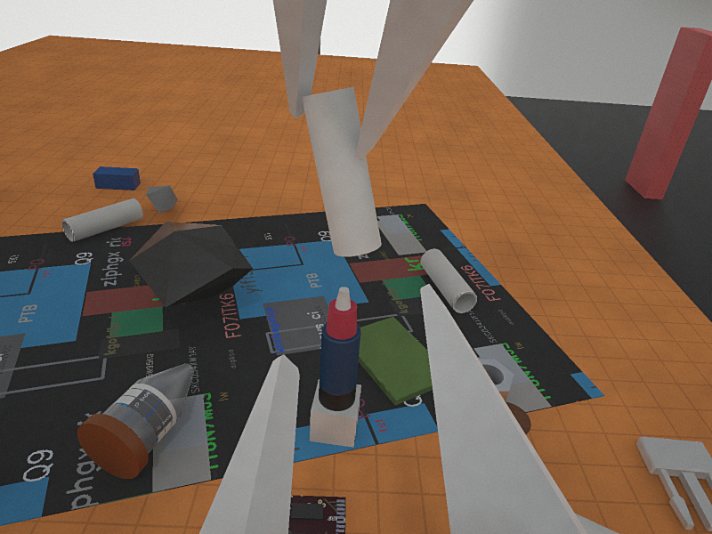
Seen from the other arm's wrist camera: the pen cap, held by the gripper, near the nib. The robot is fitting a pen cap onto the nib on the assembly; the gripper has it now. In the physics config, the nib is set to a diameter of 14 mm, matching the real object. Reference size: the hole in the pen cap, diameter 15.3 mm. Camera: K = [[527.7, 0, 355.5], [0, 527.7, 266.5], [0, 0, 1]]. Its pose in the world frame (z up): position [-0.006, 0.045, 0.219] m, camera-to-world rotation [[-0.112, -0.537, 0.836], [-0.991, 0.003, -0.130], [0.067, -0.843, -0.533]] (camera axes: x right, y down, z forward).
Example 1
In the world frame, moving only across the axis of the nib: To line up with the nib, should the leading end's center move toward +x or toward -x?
+x

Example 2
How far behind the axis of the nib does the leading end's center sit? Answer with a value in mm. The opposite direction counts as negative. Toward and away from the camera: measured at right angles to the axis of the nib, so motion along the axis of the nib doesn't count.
-14.3

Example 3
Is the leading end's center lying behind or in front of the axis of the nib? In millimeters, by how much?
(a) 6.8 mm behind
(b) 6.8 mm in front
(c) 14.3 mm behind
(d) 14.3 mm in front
d

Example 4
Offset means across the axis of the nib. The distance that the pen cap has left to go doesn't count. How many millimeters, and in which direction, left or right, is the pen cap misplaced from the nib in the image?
4.3 mm, right

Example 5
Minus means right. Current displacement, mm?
-4.3 mm

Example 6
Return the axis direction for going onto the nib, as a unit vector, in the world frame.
[0.00, 0.00, -1.00]

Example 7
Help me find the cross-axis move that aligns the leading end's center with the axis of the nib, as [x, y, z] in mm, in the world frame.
[14.7, 2.2, 0.0]

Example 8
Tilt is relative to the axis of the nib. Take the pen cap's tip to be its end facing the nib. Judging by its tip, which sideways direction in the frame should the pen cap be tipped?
Left

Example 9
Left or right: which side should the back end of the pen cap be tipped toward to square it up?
Right

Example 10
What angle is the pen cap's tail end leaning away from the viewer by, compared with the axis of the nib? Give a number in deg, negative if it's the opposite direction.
13

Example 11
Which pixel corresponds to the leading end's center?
[357, 248]

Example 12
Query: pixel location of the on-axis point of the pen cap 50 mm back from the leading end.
[332, 115]

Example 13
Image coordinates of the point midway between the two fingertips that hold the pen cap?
[330, 133]

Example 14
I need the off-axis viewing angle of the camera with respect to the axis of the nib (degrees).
55°

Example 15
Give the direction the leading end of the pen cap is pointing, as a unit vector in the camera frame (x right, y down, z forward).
[0.18, 0.93, 0.31]

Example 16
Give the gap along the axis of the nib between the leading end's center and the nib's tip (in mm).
29.3 mm

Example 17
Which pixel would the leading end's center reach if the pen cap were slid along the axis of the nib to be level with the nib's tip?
[352, 309]
